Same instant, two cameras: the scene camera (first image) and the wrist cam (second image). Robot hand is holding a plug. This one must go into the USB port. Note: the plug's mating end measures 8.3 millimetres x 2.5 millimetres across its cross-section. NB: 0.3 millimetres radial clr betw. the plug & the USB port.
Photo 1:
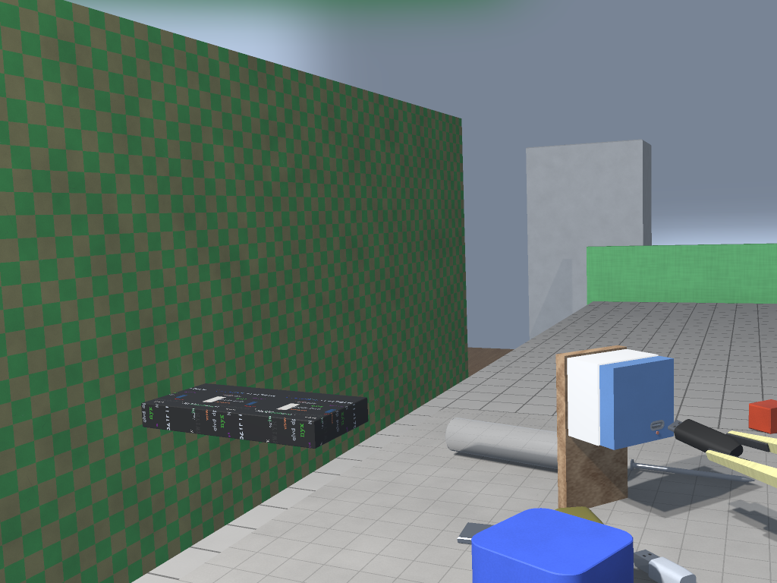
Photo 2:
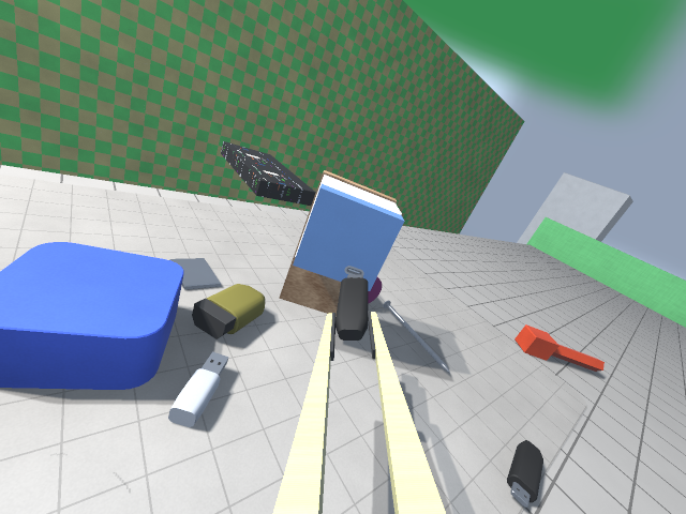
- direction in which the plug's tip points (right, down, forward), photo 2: [0.05, -0.51, 0.86]
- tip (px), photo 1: (672, 424)
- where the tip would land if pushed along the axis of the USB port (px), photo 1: (655, 420)

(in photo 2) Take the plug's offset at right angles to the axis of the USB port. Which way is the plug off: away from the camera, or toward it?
toward

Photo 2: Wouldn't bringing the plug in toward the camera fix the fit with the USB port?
No
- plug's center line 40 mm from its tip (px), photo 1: (733, 451)
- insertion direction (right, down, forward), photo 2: [-0.02, -0.42, 0.91]
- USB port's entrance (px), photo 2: (354, 271)
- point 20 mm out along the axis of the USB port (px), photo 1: (685, 433)

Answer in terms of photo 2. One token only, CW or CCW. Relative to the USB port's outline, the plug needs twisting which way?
CW
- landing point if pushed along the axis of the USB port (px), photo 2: (354, 266)
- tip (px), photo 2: (355, 276)
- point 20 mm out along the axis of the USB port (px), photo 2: (355, 290)
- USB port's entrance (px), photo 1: (657, 425)

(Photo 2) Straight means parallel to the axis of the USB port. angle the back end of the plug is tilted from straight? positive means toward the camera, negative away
-5°
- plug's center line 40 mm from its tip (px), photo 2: (350, 331)

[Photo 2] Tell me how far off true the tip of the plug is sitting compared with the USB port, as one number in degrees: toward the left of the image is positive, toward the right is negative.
-5°

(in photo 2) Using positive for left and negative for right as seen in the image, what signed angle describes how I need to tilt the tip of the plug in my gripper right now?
5°
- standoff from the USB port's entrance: 12.0 mm
